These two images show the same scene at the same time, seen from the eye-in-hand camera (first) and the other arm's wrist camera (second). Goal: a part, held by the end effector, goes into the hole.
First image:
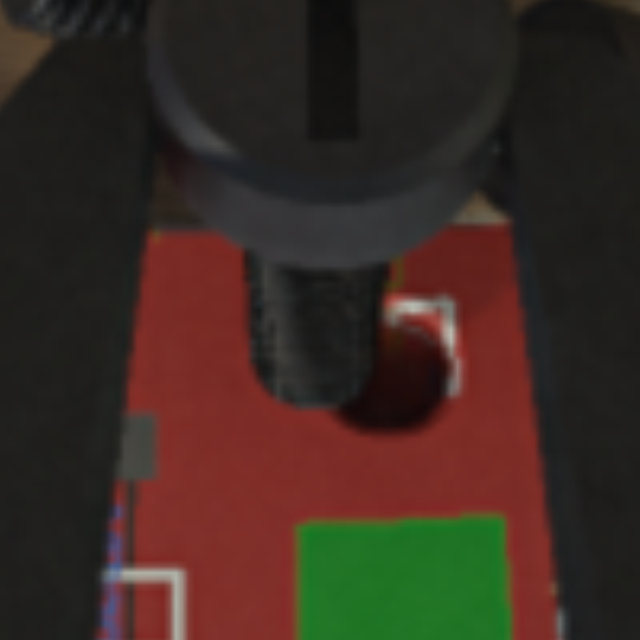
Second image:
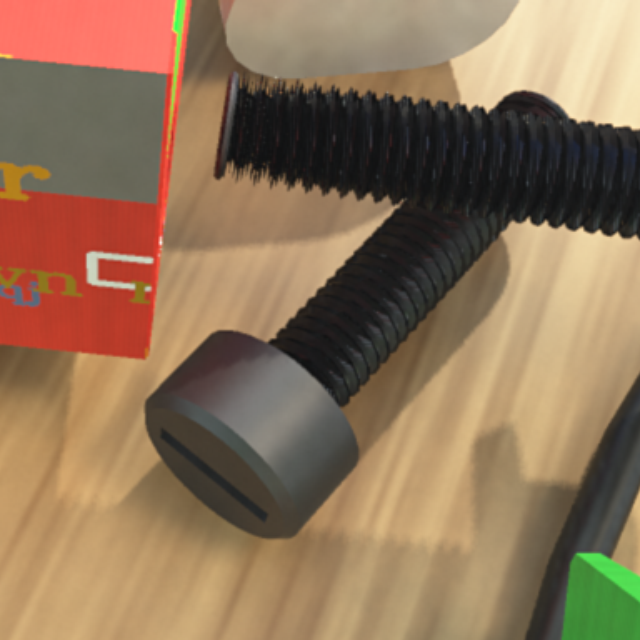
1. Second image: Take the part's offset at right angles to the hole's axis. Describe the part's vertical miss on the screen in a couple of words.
Too far up

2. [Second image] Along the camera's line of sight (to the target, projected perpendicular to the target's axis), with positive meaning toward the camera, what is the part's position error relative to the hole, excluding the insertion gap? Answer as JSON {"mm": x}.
{"mm": -4.3}

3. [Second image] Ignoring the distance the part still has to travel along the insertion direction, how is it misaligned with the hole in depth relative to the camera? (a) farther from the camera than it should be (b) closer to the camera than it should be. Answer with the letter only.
a

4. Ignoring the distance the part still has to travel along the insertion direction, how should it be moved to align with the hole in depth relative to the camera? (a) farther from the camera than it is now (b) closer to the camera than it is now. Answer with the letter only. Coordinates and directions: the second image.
b

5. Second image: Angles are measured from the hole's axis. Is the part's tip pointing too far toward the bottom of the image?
No

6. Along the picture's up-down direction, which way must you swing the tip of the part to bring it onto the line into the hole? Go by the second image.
Downward

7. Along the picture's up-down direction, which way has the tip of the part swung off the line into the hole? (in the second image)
Upward
